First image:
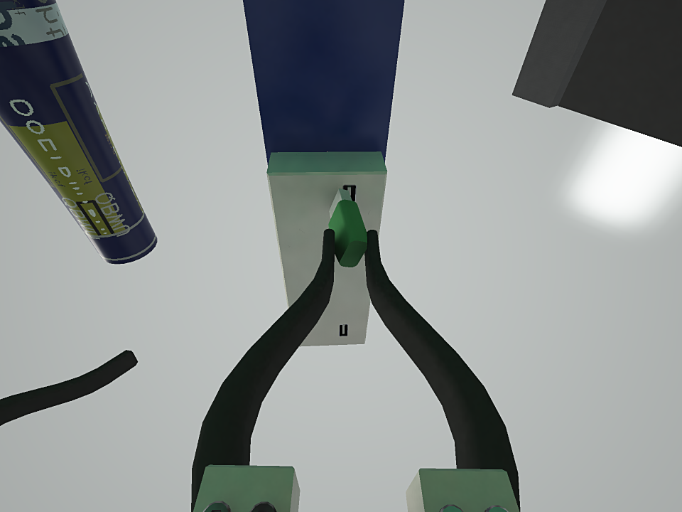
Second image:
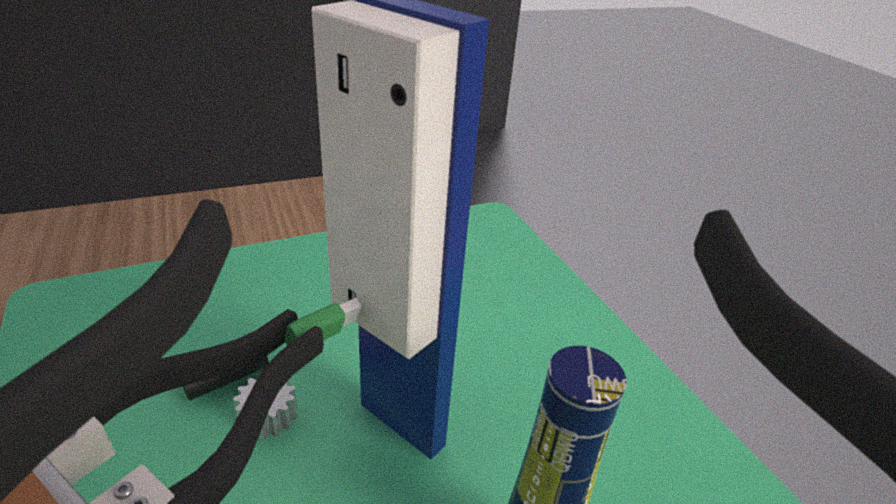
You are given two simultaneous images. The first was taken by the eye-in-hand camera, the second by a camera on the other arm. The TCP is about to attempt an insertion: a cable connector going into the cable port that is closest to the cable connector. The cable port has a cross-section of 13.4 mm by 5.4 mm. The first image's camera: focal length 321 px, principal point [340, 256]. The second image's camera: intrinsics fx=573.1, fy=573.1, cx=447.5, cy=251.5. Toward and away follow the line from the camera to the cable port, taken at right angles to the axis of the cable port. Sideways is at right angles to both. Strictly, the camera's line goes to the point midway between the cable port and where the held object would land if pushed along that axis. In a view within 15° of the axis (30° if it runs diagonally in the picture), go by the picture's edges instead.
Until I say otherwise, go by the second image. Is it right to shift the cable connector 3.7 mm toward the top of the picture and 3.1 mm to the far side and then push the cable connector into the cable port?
Not yet. Tilt the cable connector's back end 7.2 deg toward the bottom of the picture and 2.3 deg to the near side, pivoting on its tip. Roll it 20.0 deg counterclockwise, as seen from its back end. Then make that move, and guide it straight in.
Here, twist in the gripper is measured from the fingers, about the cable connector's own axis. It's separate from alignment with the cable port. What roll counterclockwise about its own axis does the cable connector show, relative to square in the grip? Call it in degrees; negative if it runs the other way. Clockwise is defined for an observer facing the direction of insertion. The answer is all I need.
-20.5
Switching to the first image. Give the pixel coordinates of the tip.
[338, 201]
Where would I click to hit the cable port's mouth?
[349, 198]
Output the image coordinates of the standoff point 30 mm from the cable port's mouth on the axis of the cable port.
[354, 242]
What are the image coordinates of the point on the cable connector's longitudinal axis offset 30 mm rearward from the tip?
[352, 249]
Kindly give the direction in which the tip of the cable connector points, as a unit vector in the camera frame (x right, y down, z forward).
[-0.17, -0.72, 0.67]
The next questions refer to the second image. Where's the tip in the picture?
[355, 309]
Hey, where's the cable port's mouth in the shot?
[352, 301]
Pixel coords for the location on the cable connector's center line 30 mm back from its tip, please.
[296, 336]
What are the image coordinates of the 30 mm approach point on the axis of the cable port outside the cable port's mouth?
[299, 335]
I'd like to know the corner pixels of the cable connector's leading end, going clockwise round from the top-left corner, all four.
[356, 297], [362, 305], [355, 321], [350, 313]
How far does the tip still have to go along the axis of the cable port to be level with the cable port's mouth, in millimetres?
2.3 mm
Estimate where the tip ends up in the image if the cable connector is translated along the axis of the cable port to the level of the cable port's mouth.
[359, 306]
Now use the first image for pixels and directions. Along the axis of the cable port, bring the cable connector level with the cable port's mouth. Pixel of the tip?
[338, 198]
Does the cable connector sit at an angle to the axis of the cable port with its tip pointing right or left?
Left
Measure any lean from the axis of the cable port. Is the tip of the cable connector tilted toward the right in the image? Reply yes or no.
no
